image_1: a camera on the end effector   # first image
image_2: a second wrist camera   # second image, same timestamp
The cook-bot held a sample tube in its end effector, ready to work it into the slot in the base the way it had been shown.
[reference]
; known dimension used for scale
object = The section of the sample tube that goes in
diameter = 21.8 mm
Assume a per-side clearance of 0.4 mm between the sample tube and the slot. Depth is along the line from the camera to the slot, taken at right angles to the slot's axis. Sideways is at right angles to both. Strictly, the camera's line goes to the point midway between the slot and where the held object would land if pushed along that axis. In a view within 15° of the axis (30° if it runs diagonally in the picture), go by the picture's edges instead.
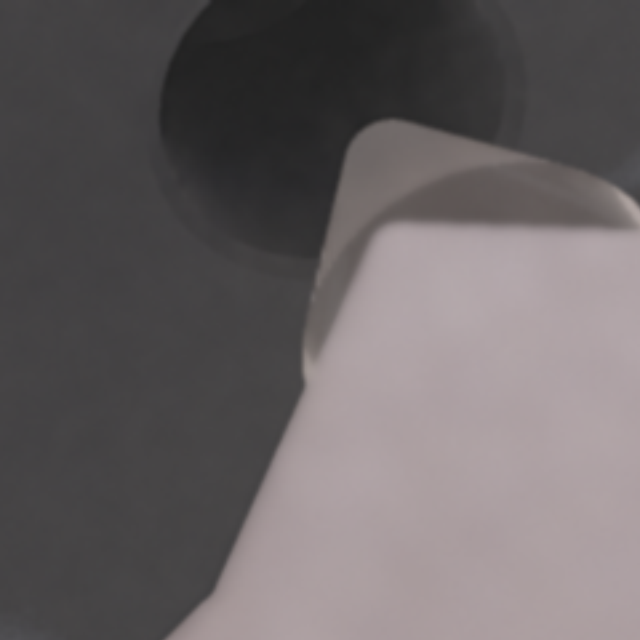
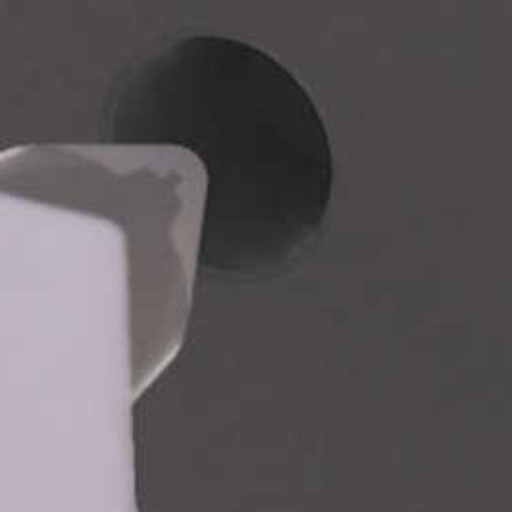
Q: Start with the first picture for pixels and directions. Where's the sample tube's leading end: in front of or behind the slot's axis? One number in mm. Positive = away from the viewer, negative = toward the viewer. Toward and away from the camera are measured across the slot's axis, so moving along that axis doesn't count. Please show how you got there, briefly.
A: The first picture: tip at (389, 159), slot at (345, 118)
The second picture: tip at (179, 174), slot at (213, 162)
Let g be the gap along the axis, d the offset away from the first picture's camera, and s the offset to the right in the first picture
s ≈ 0.9 mm
In the first picture it looks 3.4 mm out along the axis: 0.58 g + 0.81 d = 3.4
In the second picture it looks 3.0 mm out along the axis: 0.56 g - 0.61 d + 0.56 s = 3.0
Solving: g = 5.1 mm, d = 0.6 mm
So: 0.6
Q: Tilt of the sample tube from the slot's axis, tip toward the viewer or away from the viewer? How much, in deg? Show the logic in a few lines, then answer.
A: If it were straight, the sample tube would be seen about 37° from end-on
It's seen about 34° from end-on
Its rear end leans 37 - 34 = 3° toward the viewer, so its tip points away from the viewer
So: Away, 3°
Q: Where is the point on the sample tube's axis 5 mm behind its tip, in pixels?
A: (414, 200)
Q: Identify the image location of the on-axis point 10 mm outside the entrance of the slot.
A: (401, 203)
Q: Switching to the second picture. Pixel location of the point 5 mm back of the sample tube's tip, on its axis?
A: (153, 197)
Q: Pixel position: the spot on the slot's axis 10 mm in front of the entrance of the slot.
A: (161, 202)
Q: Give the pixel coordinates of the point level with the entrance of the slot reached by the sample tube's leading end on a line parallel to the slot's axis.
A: (205, 155)
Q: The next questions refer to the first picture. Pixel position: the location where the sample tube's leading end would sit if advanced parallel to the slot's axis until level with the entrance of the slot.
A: (361, 117)
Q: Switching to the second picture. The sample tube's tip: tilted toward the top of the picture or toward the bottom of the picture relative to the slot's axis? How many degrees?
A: Up, 3°
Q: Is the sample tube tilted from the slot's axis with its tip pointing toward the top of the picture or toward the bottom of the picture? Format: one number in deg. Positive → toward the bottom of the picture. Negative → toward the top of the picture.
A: -3
